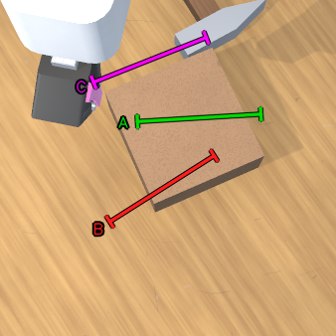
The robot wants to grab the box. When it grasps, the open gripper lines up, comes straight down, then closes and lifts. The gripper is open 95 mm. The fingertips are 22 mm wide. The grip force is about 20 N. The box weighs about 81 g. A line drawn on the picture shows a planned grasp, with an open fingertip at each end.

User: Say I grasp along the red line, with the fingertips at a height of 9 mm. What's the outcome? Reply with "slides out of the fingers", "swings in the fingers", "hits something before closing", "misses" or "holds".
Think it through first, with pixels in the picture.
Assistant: Open fingertips: (109, 221) and (214, 155)
Way in: a finger hits the box at (209, 133).
Answer: hits something before closing
